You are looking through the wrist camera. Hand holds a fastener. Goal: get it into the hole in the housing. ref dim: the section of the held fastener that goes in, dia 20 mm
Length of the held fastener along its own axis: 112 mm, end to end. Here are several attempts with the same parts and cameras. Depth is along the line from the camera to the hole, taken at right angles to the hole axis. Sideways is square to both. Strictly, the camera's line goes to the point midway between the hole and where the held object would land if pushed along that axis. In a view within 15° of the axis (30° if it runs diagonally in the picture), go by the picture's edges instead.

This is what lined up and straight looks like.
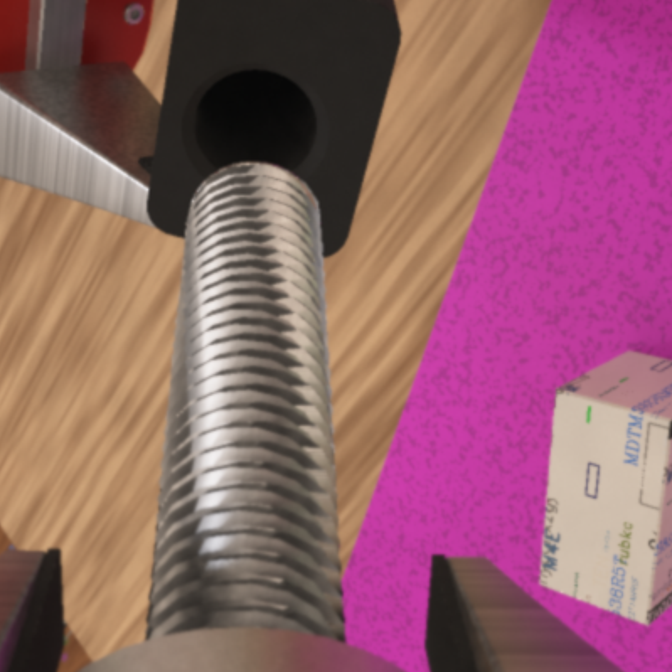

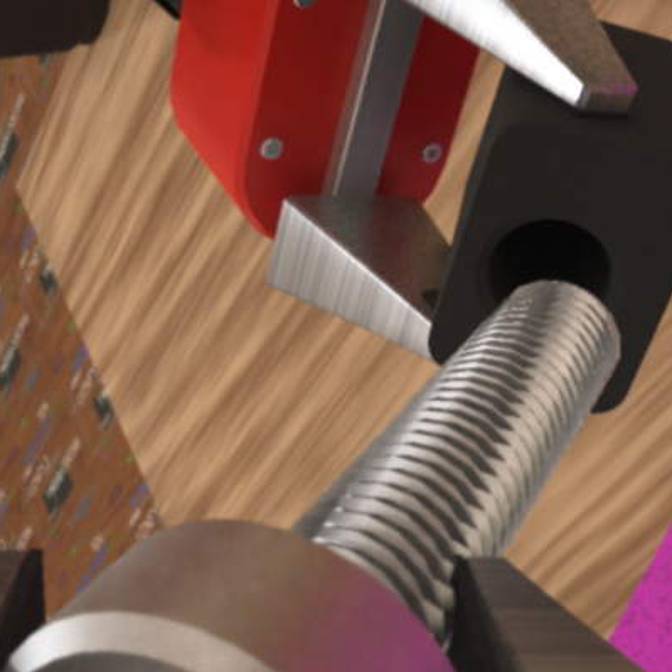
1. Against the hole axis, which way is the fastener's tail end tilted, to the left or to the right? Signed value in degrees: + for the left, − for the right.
13
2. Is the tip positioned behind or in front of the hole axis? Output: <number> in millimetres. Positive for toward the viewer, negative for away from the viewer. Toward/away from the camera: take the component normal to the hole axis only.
1.7
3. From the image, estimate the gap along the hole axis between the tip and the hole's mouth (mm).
23.1 mm

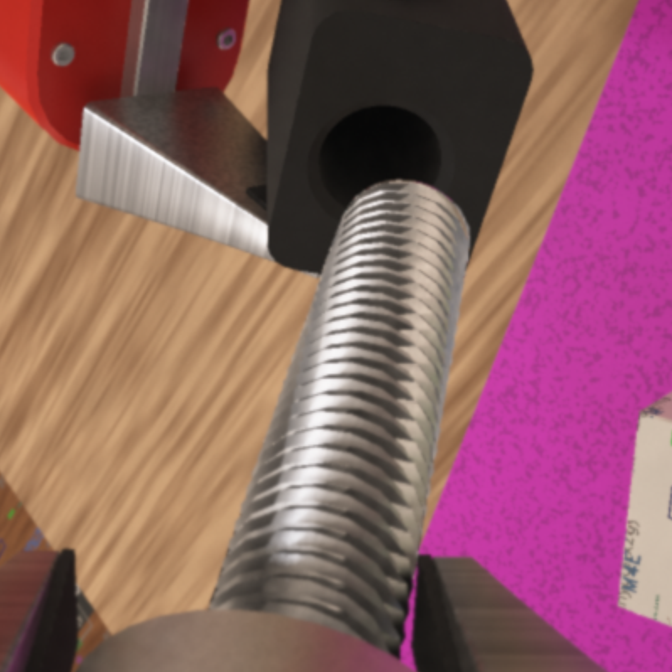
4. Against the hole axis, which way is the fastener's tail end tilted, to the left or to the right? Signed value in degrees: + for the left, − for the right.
12
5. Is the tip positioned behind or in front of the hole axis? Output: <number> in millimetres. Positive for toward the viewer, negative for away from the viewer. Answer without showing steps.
1.8
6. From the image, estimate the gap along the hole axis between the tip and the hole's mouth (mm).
25.5 mm

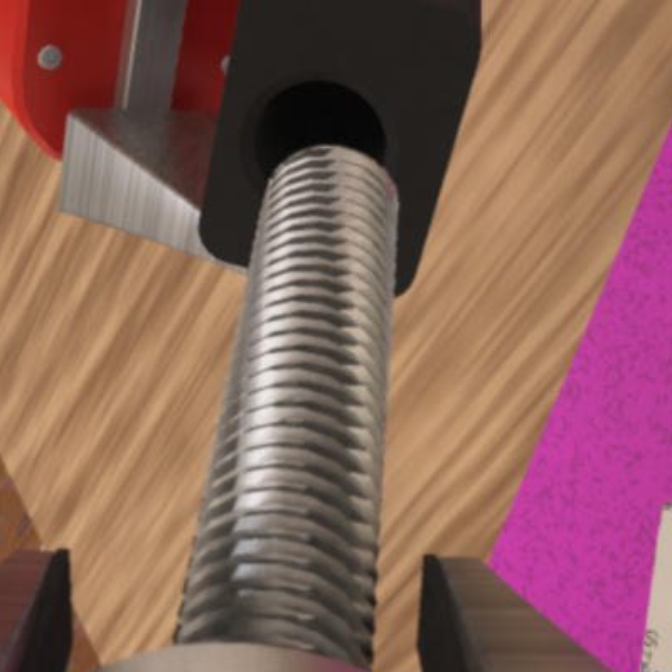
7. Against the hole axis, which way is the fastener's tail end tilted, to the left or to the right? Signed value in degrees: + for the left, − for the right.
-5
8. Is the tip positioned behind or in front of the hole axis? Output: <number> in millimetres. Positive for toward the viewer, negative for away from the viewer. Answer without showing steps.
-2.6
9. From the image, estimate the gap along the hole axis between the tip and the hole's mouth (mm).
11.1 mm

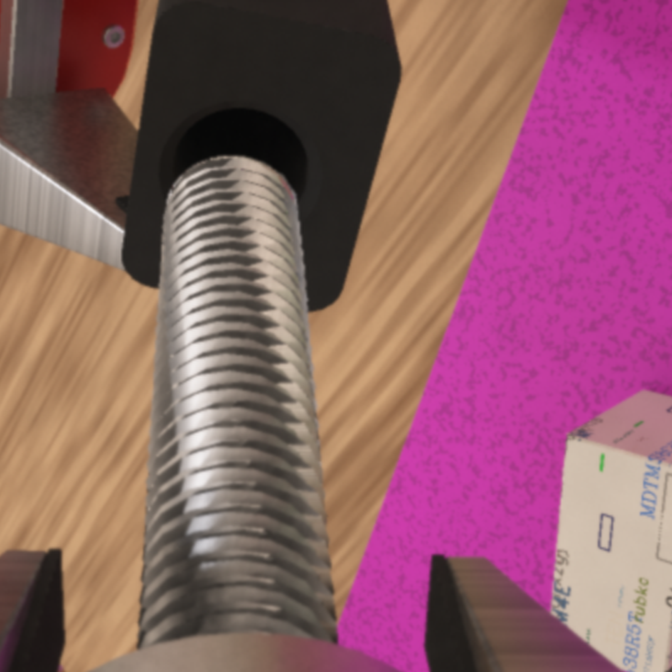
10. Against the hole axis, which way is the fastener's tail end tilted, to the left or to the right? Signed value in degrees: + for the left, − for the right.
-2
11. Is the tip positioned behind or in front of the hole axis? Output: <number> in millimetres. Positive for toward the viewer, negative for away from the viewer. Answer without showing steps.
-2.3
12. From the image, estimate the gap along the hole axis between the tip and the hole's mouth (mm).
6.3 mm

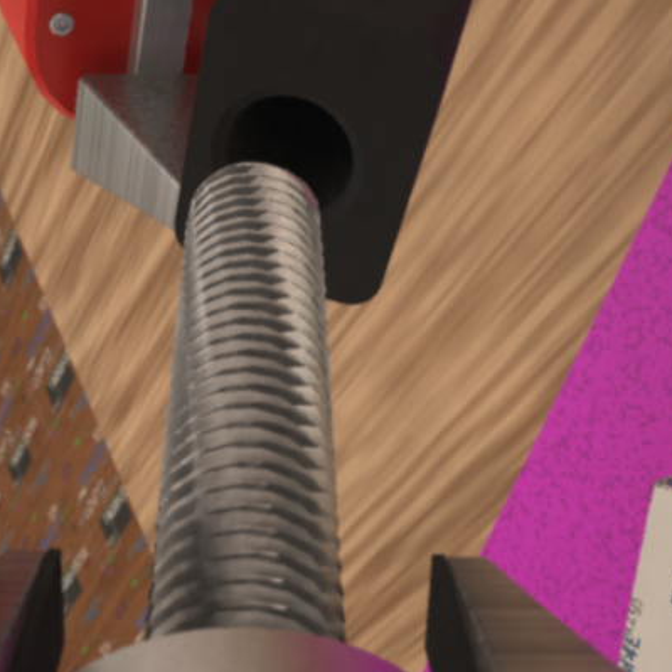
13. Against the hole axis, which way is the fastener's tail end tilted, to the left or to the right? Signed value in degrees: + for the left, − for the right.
-13
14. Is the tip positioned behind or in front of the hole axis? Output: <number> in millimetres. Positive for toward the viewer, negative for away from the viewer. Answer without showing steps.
-2.7
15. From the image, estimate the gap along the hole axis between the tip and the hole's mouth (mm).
14.2 mm

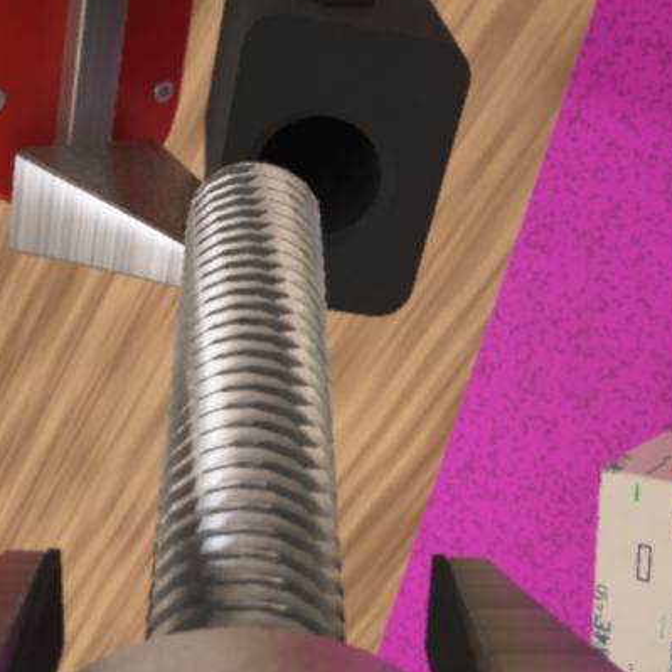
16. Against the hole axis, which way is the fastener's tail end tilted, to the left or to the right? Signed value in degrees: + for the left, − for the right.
3
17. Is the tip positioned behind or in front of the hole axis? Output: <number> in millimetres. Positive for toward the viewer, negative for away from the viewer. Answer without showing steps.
2.4
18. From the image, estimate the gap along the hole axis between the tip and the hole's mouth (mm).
15.9 mm
